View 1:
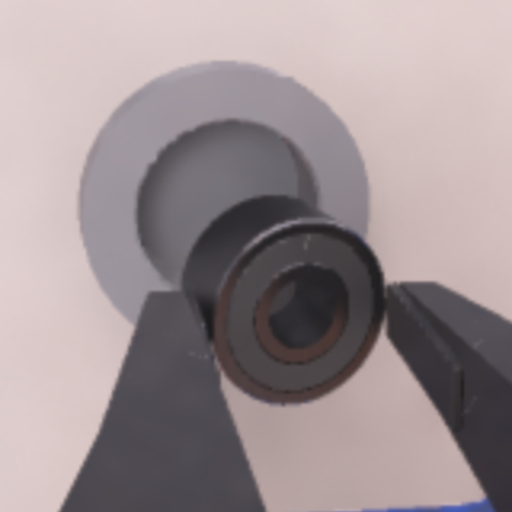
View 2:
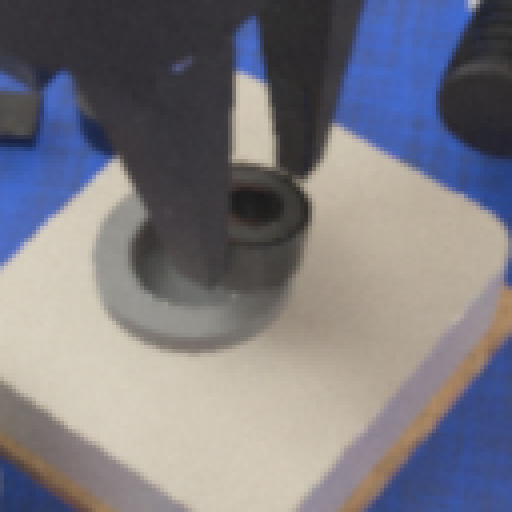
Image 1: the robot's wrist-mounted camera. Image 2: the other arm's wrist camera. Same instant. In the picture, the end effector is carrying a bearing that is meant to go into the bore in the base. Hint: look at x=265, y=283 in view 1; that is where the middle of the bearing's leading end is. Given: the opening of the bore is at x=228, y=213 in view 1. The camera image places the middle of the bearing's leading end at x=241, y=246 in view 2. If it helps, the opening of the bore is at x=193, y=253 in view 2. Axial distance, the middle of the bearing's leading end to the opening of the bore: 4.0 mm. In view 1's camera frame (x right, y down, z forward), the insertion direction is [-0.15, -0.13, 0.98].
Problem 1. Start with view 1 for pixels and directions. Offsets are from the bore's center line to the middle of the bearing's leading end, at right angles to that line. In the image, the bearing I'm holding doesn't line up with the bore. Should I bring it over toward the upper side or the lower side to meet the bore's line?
upper
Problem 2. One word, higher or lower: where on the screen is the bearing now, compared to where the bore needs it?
lower
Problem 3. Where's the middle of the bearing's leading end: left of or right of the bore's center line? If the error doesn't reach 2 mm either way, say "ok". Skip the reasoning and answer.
Right
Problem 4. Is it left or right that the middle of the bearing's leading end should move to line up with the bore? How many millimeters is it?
4 mm left
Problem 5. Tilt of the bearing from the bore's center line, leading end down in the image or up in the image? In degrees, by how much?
1 deg up
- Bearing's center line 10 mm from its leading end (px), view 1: x=301, y=312
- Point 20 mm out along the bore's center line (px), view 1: x=264, y=266
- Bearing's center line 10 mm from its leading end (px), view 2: x=249, y=205
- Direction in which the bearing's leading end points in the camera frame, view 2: [-0.11, 0.61, 0.78]
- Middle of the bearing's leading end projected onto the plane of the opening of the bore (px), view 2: x=241, y=259
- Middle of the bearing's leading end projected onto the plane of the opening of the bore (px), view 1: x=258, y=272
